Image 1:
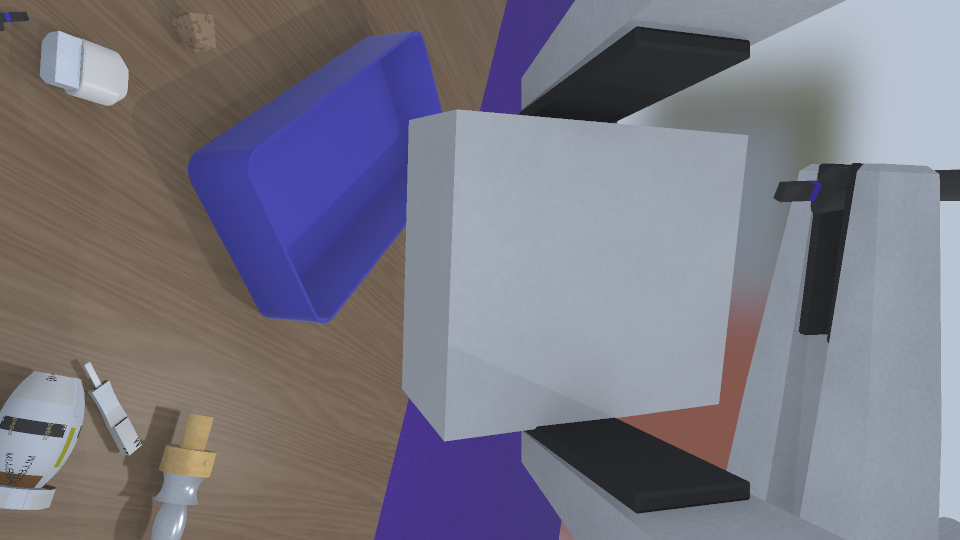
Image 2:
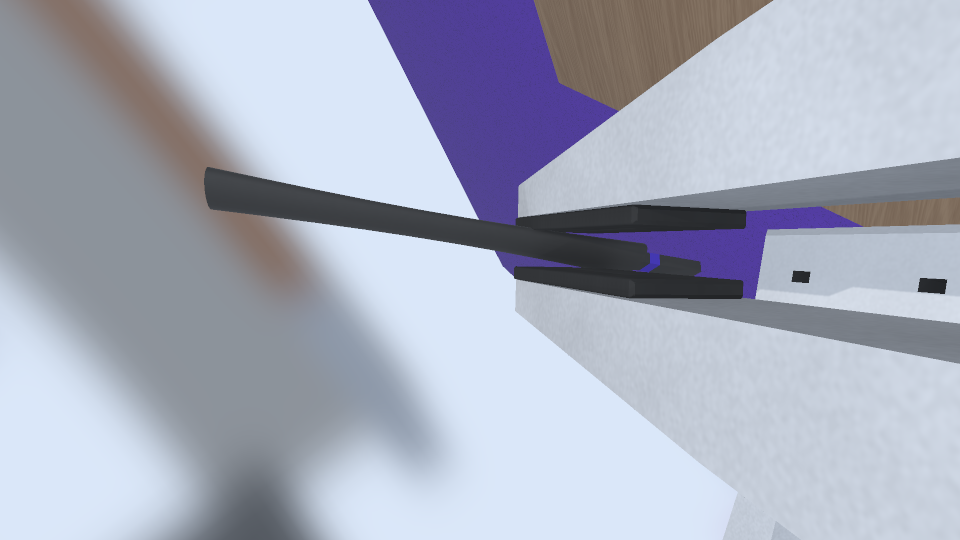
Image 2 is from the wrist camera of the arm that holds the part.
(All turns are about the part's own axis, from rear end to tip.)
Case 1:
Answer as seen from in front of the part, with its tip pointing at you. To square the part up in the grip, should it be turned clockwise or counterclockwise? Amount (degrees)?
22° counterclockwise
